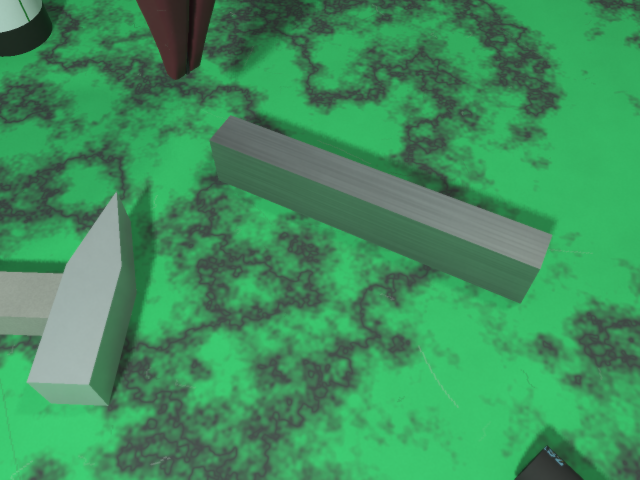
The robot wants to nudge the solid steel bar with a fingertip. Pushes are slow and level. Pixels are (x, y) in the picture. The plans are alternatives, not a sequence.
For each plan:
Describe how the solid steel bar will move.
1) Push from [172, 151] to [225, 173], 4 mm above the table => It slides along with almost no turn.
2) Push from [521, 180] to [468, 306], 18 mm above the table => It slides, and turns clockwise by about 30° (seen from above).
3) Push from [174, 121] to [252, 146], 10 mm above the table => It slides along with almost no turn.
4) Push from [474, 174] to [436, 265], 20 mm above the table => It slides, and turns clockwise by about 25° (seen from above).
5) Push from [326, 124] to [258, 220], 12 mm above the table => It slides, and turns counterclockwise by about 30° (seen from above).
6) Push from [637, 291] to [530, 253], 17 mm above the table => It slides along with almost no turn.
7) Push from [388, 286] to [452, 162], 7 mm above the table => It slides, and turns counterclockwise by about 45° (seen from above).
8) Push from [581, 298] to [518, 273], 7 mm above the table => It slides along with almost no turn.
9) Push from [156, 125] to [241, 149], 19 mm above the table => It slides along with almost no turn.
